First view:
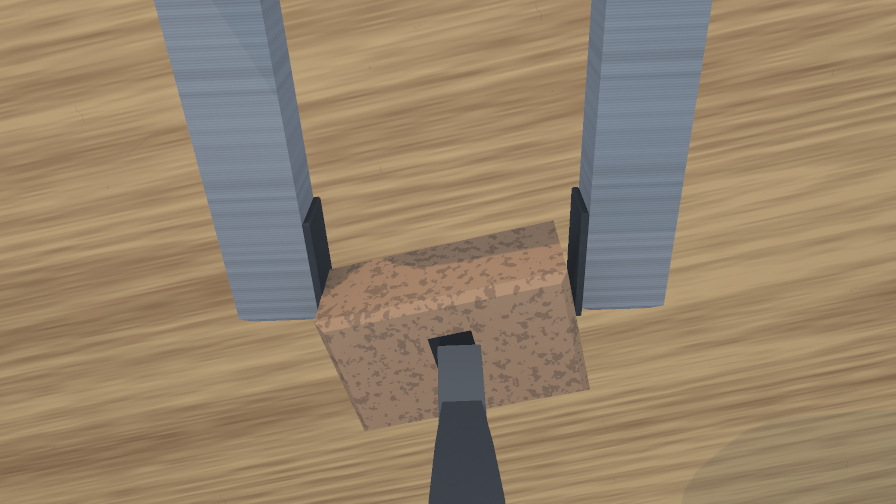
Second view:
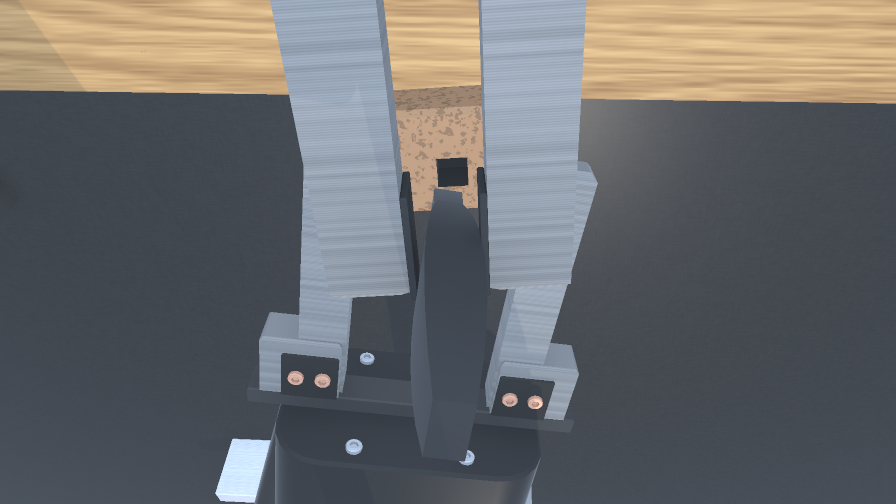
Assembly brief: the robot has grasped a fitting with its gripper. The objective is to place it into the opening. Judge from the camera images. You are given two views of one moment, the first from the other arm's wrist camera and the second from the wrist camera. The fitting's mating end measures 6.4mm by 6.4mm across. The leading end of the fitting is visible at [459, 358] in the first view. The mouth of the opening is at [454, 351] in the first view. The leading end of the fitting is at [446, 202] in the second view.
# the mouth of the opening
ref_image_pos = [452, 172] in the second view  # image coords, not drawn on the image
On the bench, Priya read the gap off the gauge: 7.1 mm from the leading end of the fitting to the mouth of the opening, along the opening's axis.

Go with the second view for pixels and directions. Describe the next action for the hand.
Swing the fitting's tail end 7° farther from the camera, pivoting on its tip. Turn it 12° counterclockwise, as seen from its tail end. Shift the fitting 1.6 mm right and 4.4 mm closer to the camera. Then slide it straight in.
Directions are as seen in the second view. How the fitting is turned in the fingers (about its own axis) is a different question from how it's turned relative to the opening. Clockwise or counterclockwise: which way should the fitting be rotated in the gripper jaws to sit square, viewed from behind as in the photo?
Counterclockwise
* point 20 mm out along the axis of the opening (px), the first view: [455, 447]
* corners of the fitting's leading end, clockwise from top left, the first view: [437, 345], [480, 343], [480, 372], [439, 373]
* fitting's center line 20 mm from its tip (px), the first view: [465, 479]
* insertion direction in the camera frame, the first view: [0.00, -0.54, 0.84]
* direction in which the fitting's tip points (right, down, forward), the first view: [-0.03, -0.64, 0.77]
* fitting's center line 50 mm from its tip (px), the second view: [447, 308]
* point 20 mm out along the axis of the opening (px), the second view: [453, 211]
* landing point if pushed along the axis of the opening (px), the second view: [446, 189]
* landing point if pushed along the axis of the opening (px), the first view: [459, 329]
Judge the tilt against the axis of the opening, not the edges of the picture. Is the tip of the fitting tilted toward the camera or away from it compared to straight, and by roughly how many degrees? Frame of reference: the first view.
Toward the camera, 7°
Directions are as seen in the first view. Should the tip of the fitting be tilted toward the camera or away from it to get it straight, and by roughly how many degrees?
Away from the camera, 7°
